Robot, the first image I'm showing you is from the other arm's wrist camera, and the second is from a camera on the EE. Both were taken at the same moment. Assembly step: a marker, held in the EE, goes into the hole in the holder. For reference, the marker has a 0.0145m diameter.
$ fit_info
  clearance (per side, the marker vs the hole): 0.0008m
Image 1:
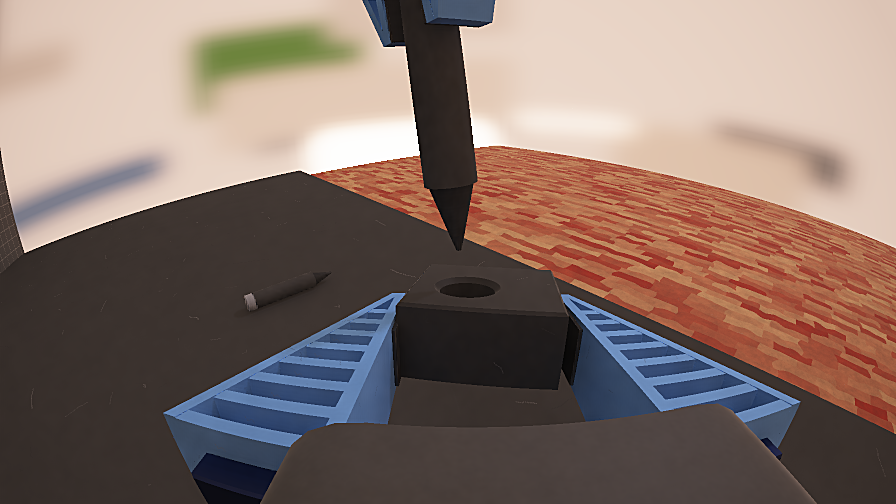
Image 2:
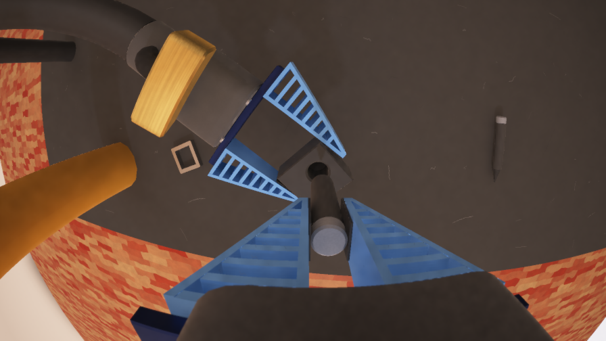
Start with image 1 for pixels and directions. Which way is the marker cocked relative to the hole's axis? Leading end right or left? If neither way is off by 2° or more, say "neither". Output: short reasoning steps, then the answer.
Leading end at (458, 249)
50 mm back along its center line: (436, 68)
If it were straight, that would be at (461, 72)
The difference has a component of 23.8 px left
At about 3.76 px/mm, that's 23.8 / 3.76 = 6.3 mm
Its rear end leans asin(6.3 / 50) = 7° that way, so its leading end points right
Final answer: right
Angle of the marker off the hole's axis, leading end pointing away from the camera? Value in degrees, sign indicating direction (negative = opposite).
+8
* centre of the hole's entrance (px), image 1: (467, 286)
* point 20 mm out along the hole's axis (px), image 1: (469, 217)
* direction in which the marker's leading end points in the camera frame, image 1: [0.12, 0.93, 0.34]
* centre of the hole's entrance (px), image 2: (318, 172)
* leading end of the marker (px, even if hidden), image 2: (321, 176)
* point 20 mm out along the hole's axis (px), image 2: (319, 185)
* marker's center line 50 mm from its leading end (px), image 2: (324, 204)
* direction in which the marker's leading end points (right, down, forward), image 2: [0.03, -0.27, 0.96]
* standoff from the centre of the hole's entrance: 10.8 mm
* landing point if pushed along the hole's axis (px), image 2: (320, 169)
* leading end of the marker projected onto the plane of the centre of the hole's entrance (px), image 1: (458, 286)
